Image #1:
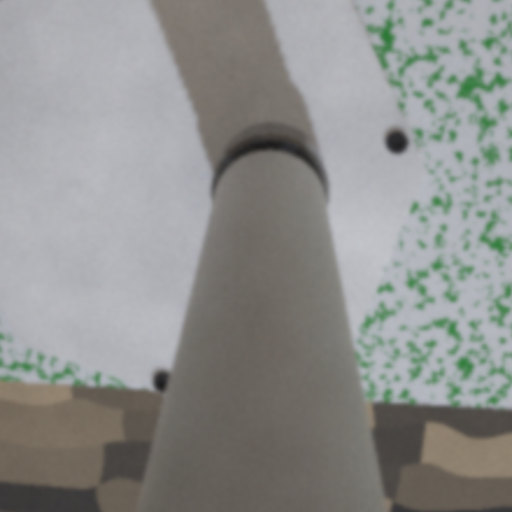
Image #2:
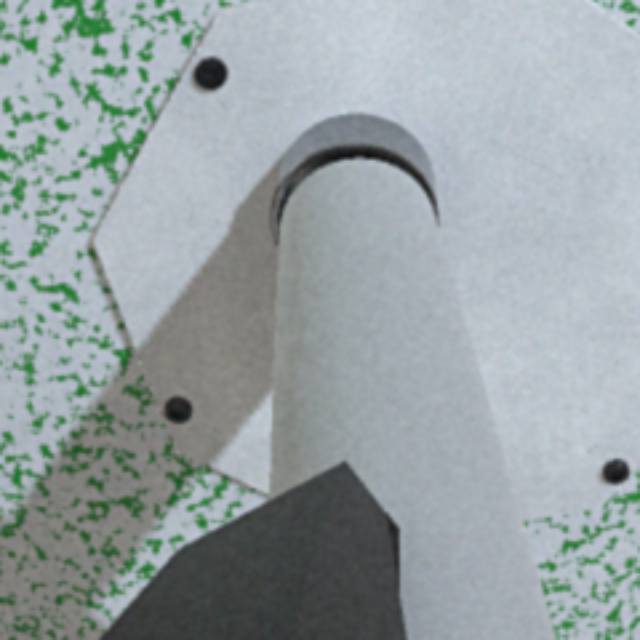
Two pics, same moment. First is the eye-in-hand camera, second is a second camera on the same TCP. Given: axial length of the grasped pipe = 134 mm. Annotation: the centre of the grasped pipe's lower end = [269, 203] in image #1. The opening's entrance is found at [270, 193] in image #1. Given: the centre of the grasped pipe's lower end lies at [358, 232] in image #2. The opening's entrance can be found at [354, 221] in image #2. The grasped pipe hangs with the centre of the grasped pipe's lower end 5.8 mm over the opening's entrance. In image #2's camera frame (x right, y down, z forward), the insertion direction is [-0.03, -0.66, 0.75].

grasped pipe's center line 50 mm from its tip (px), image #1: [266, 314]
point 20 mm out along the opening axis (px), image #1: [268, 218]
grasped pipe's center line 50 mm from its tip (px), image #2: [374, 367]
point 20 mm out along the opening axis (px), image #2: [351, 270]
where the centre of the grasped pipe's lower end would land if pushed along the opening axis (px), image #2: [358, 219]
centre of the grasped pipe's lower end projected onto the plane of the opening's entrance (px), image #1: [269, 196]

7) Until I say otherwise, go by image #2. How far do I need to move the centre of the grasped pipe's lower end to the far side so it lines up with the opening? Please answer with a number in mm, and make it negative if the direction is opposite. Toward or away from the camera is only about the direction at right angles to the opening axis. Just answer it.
0.5

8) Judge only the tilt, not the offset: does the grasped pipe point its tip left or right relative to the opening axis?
left

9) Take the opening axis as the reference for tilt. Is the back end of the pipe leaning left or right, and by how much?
Right, 4°

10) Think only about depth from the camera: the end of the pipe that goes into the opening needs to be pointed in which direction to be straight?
Toward the camera

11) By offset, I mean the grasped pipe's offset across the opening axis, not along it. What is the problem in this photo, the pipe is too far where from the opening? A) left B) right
B

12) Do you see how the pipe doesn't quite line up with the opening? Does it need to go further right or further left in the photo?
It needs to go further left.
